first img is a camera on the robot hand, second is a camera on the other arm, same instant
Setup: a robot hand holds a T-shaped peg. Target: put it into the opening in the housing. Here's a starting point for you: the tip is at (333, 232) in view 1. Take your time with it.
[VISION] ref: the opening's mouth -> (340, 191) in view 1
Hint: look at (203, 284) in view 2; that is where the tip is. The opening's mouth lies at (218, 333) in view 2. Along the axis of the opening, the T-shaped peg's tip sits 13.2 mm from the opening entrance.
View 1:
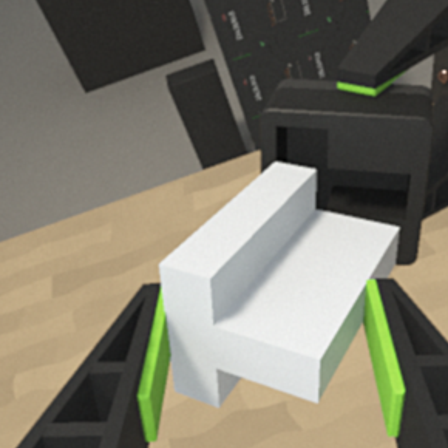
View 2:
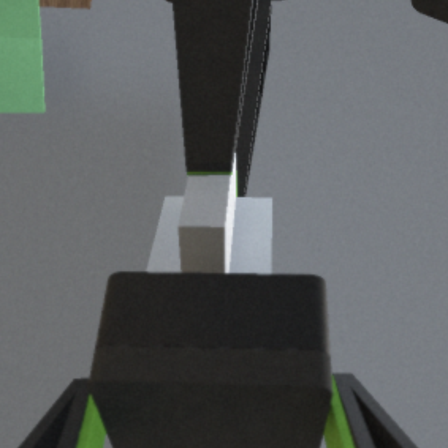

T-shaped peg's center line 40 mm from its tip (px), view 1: (258, 330)
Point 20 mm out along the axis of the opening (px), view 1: (331, 232)
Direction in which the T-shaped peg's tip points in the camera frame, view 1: [0.44, -0.46, 0.77]
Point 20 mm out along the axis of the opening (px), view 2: (222, 261)
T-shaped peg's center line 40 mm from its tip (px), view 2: (216, 195)
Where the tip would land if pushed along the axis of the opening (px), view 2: (200, 333)
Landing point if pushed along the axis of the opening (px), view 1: (339, 205)
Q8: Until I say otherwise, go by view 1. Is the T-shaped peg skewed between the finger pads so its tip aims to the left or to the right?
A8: Right
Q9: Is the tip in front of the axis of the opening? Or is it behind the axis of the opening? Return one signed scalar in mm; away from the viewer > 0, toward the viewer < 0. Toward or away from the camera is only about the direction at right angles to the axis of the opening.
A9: 3.9
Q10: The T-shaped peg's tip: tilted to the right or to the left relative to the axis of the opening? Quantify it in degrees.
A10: Right, 14°
